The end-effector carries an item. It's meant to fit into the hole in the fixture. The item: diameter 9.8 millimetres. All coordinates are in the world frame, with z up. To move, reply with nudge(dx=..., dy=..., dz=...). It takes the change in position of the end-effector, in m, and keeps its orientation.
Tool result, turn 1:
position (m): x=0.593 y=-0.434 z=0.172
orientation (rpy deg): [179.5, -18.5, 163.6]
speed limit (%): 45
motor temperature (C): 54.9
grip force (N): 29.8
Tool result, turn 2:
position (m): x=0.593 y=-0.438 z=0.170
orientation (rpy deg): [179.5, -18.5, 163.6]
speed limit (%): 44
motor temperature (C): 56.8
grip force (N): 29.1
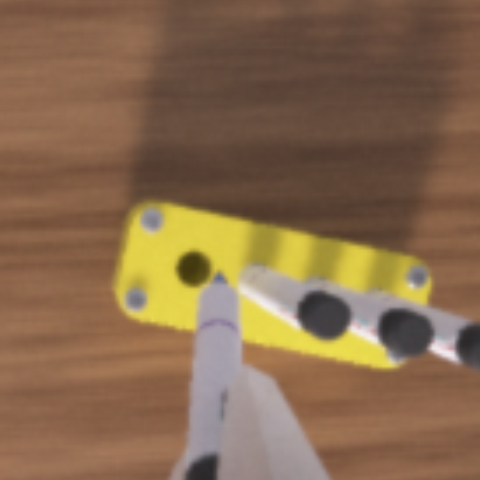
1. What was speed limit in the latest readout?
44%
